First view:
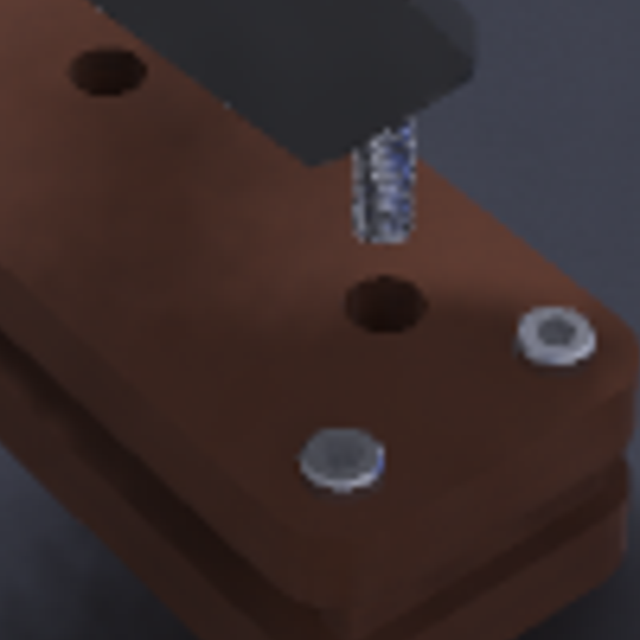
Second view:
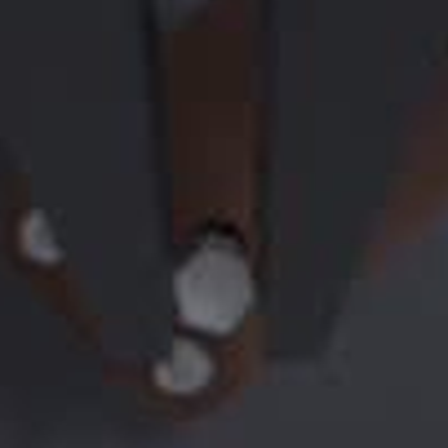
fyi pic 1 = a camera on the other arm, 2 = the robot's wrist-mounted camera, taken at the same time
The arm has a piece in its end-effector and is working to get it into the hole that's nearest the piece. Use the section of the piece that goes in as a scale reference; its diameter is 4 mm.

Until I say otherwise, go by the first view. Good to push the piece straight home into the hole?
Yes. It's lined up and straight, so slide it straight in.

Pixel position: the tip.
x=382, y=226

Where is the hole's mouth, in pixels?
x=385, y=304

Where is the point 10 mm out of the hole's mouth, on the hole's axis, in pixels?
x=389, y=186

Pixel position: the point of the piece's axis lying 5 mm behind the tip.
x=384, y=166

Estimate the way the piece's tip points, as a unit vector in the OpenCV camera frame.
[-0.04, 0.86, 0.51]

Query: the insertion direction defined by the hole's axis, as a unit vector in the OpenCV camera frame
[-0.04, 0.86, 0.51]

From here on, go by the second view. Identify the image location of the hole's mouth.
x=218, y=247

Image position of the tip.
x=214, y=254

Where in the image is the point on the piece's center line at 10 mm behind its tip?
x=214, y=271

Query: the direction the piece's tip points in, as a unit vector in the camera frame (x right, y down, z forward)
[0.08, -0.34, 0.94]

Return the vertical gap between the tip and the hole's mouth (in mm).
7.0

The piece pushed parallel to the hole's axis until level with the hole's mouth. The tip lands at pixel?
x=213, y=244

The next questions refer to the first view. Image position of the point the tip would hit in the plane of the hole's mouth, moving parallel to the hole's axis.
x=380, y=308
